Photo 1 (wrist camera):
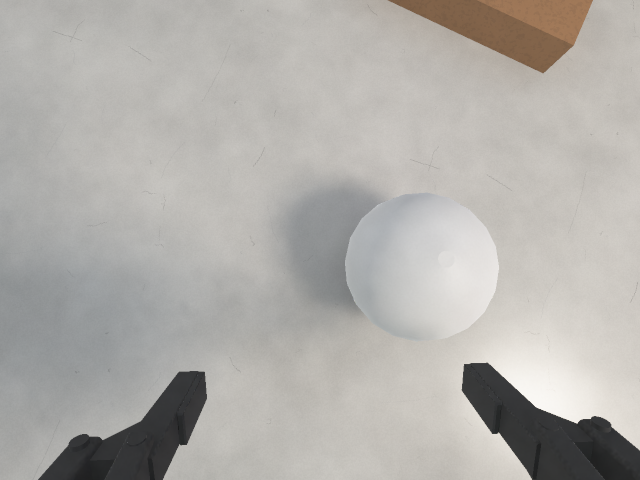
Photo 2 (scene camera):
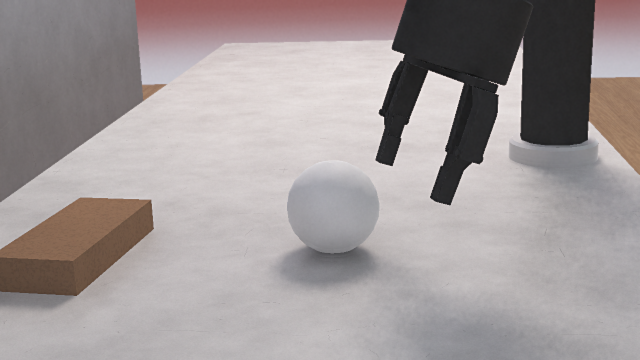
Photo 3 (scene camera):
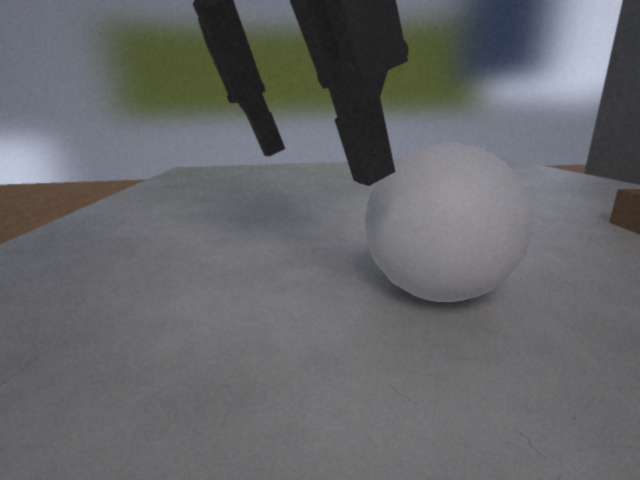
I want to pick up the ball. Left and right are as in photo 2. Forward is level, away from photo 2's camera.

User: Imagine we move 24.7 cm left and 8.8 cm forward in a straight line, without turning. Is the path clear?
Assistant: Yes
